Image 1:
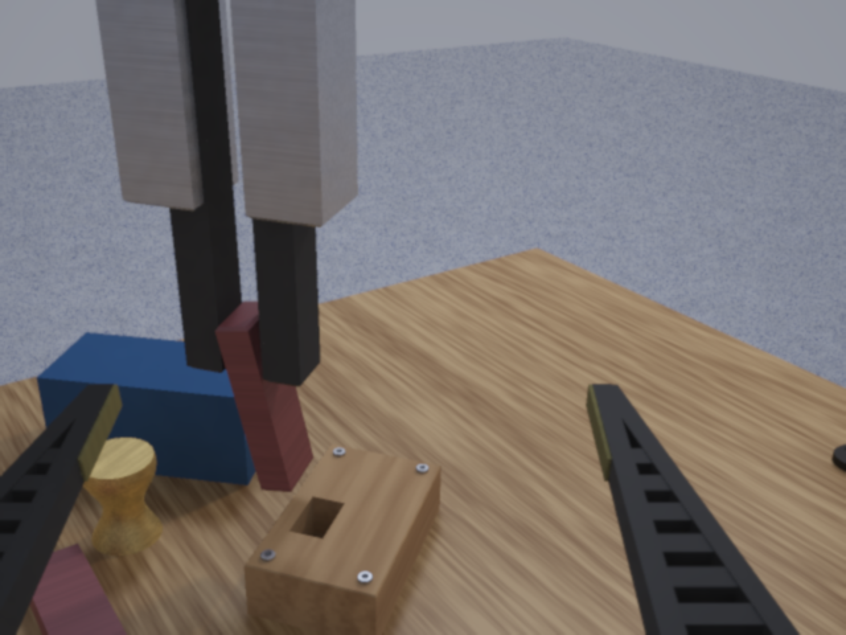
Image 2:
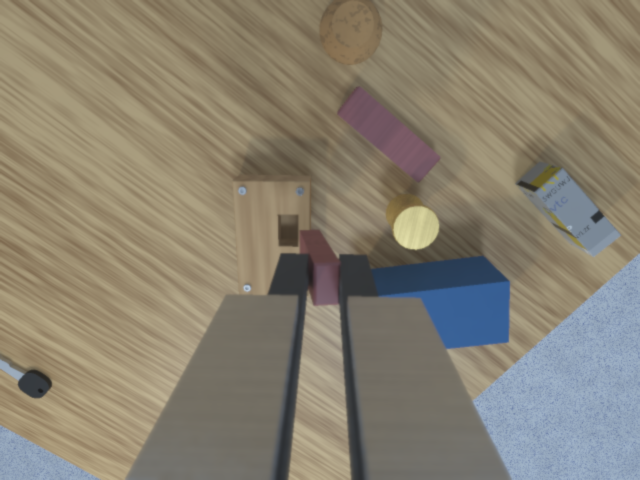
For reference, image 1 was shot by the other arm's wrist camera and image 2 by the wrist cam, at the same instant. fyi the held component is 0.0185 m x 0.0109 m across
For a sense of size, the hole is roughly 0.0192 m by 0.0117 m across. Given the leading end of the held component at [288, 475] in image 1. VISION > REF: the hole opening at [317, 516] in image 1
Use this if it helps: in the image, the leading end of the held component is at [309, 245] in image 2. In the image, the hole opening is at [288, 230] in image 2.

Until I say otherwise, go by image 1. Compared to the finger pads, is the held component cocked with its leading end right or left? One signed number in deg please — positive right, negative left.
9
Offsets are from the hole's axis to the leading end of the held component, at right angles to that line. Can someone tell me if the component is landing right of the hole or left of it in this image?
It's landing left of it.
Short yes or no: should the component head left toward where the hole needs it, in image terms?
No
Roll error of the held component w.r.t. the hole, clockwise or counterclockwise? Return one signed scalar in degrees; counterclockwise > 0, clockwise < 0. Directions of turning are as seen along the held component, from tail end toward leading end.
0
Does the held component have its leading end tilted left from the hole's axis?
no
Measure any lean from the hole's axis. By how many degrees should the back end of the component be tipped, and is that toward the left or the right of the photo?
10°, toward the right.
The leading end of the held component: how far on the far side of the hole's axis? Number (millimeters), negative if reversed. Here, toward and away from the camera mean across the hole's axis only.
10.0
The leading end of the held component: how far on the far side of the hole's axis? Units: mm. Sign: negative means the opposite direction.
10.0
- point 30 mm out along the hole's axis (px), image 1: [315, 439]
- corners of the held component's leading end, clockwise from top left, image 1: [286, 459], [310, 461], [290, 492], [265, 490]
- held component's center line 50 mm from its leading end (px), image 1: [253, 344]
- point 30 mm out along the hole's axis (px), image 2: [282, 248]
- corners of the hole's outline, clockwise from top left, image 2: [277, 214], [298, 214], [298, 246], [278, 246]
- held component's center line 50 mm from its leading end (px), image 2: [323, 276]
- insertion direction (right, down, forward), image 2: [0.01, -0.32, 0.95]
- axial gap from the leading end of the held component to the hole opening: 9.9 mm
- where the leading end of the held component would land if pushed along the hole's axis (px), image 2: [309, 239]
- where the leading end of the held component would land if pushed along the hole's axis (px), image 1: [289, 500]
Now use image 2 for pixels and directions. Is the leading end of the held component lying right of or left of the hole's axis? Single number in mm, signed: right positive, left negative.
13.1
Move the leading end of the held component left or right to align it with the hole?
left
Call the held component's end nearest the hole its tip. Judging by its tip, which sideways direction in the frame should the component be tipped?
Right
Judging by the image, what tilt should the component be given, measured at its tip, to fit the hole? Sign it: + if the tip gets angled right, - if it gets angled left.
8°
